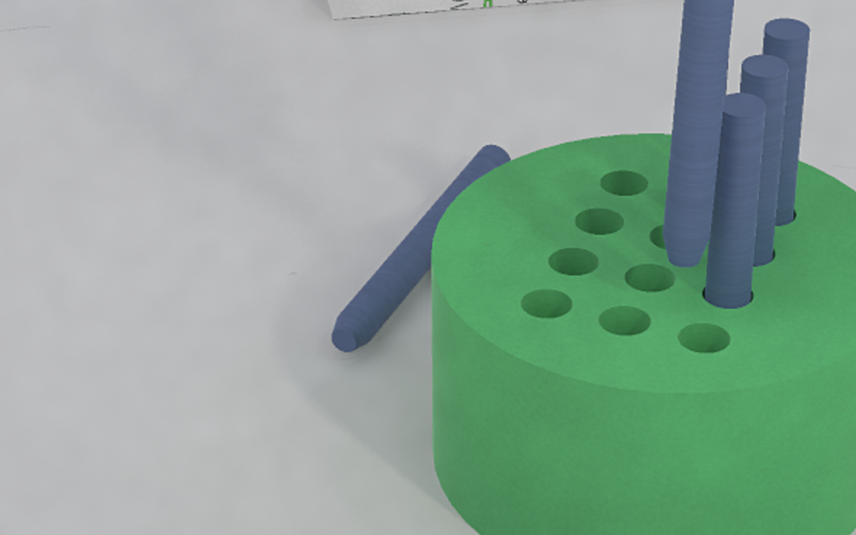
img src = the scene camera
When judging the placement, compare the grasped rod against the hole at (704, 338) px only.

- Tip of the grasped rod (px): (683, 259)
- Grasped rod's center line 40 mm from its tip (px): (703, 58)
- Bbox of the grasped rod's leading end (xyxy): [668, 251, 699, 267]
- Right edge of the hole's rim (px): (730, 339)
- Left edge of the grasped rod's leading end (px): (668, 258)
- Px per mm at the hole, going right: 5.6
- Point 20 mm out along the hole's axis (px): (710, 244)
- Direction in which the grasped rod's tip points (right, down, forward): [-0.06, 0.84, 0.54]
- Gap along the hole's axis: 13.2 mm
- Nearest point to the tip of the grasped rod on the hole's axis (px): (708, 276)
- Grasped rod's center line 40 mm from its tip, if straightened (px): (695, 62)
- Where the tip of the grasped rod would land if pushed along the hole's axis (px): (680, 320)
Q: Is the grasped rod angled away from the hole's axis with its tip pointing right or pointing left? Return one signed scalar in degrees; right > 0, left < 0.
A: -2
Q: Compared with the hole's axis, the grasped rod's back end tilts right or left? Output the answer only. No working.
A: Right
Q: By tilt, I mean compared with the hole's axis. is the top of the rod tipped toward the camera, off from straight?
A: no
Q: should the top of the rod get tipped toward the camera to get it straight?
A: yes
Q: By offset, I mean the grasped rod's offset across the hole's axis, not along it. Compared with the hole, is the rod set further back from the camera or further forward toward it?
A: Further back
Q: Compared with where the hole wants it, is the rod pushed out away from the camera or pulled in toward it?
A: Pushed out
